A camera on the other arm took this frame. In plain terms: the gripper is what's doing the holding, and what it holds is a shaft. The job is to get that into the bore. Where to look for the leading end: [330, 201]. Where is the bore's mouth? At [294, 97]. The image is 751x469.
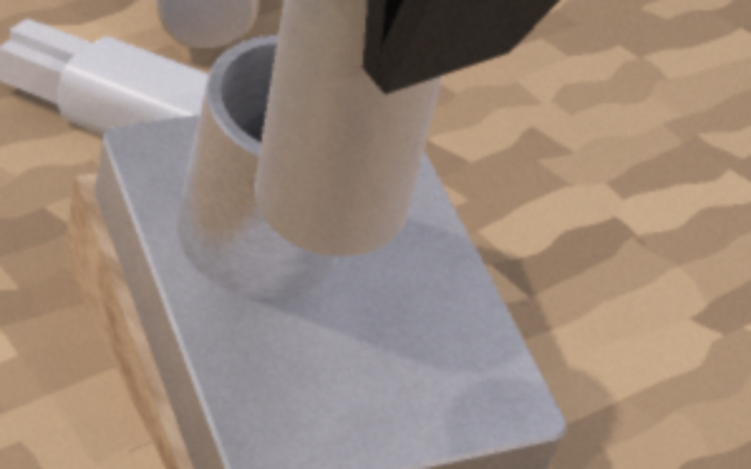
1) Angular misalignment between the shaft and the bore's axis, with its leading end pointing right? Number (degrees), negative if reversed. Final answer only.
4

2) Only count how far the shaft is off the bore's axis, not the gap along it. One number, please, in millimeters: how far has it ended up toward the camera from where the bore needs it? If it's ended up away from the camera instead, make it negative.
+17.8 mm

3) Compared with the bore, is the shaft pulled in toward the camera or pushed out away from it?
Pulled in
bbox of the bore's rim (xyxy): [220, 43, 368, 153]
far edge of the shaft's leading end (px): [343, 154]
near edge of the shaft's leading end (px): [317, 251]
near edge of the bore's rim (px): [278, 149]
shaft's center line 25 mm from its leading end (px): [360, 53]
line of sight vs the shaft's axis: 42 degrees
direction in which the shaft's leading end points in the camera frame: [-0.07, 0.73, 0.68]
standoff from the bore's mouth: 2.7 mm
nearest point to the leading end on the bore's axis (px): [298, 82]
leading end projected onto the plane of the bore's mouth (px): [325, 216]
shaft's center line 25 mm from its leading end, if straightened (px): [374, 57]
